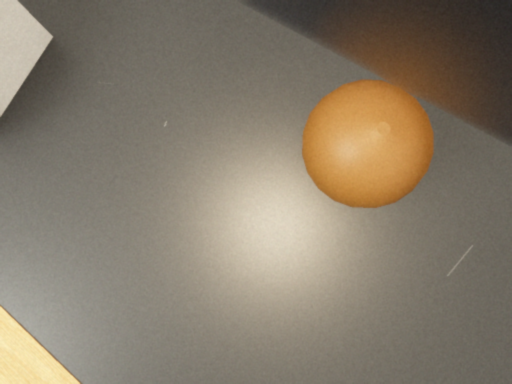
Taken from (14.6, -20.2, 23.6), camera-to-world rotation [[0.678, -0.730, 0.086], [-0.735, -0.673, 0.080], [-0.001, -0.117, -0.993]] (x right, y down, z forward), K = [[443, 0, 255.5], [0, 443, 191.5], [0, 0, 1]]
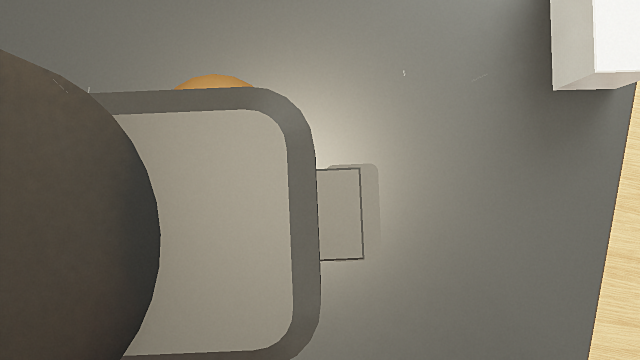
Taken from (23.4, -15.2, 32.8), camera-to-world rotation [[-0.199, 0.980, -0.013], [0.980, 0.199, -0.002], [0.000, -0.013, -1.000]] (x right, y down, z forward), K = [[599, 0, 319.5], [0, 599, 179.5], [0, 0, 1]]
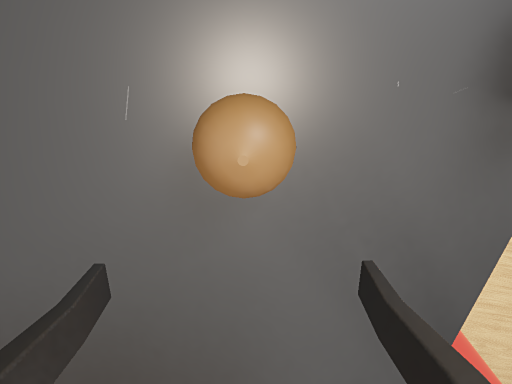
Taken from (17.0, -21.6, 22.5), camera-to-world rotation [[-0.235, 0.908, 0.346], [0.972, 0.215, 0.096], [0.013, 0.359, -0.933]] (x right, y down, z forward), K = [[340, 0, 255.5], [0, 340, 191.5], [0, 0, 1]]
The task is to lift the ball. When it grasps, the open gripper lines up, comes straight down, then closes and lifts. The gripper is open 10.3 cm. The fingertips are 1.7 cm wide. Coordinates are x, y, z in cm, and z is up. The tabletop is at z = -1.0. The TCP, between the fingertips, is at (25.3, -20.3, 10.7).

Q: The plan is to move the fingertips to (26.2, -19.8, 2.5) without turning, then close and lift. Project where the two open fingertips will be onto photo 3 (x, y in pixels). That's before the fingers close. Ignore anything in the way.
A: (164, 217) and (323, 215)

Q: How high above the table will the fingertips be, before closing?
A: 3.5 cm

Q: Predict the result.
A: The fingers miss it, and close on air.

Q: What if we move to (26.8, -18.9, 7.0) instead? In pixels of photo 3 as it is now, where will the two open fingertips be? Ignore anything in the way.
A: (160, 266) and (353, 264)

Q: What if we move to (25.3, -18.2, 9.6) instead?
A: (166, 274) and (396, 271)
